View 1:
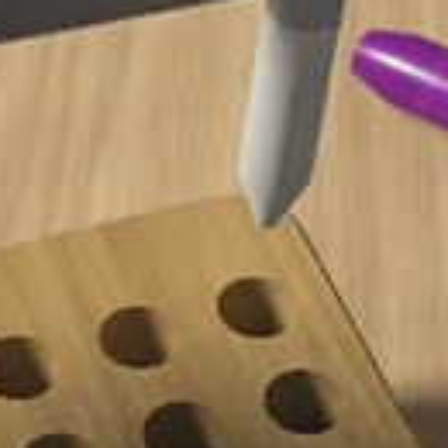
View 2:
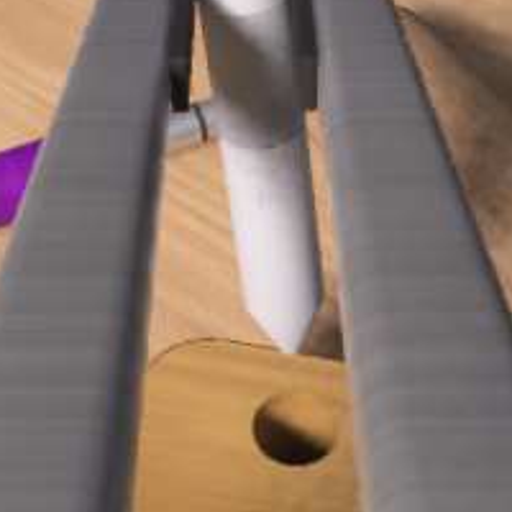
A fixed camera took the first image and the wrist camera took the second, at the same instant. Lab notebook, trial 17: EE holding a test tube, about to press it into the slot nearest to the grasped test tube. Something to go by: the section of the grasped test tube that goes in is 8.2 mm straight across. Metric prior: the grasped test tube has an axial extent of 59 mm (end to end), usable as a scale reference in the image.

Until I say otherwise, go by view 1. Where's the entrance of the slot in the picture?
(256, 307)
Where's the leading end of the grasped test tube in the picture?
(265, 223)
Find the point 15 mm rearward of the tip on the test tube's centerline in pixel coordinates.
(284, 116)
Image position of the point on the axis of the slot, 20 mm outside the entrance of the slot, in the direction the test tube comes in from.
(271, 190)
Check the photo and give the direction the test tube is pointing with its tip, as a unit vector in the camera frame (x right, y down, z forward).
[-0.10, 0.77, 0.63]
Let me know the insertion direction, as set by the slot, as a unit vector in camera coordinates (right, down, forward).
[-0.04, 0.66, 0.75]
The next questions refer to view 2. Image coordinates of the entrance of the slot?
(295, 427)
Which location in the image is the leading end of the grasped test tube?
(291, 347)
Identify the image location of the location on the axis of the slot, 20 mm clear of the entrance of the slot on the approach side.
(298, 311)
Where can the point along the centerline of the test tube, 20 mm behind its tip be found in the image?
(271, 197)
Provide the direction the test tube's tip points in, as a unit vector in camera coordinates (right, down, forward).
[0.12, 0.85, 0.51]
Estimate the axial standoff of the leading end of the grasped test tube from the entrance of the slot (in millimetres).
13.7 mm
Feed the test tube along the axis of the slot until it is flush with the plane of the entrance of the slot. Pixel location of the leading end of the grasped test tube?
(289, 425)
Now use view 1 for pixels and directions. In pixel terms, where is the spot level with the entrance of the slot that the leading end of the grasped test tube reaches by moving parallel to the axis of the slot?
(255, 302)
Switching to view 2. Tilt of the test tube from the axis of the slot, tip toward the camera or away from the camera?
toward
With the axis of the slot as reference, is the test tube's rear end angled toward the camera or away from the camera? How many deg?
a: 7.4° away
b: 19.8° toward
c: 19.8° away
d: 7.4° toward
a
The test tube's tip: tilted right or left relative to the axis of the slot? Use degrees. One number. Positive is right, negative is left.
6.4
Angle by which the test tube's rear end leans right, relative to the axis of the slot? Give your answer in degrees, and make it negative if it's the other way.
-6.4
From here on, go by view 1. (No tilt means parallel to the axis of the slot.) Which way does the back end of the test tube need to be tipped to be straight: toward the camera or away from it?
The back end needs to be tipped toward the camera.
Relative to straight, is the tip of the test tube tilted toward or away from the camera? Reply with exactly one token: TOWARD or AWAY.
TOWARD
